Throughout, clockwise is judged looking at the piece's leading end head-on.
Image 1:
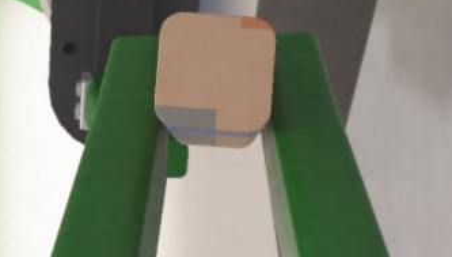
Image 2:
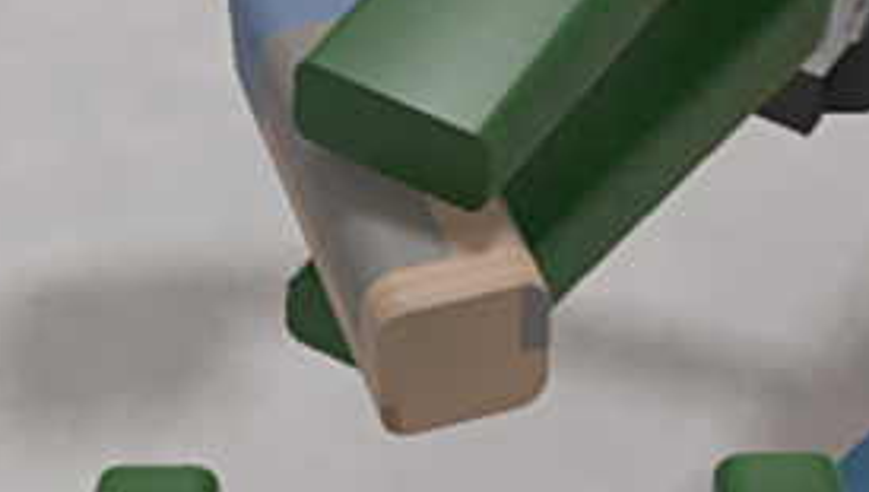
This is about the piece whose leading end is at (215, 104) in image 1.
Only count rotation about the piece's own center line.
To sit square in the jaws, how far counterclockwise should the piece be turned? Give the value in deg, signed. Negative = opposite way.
-5.3
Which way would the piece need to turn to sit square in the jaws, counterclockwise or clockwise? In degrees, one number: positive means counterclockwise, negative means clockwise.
-5.3
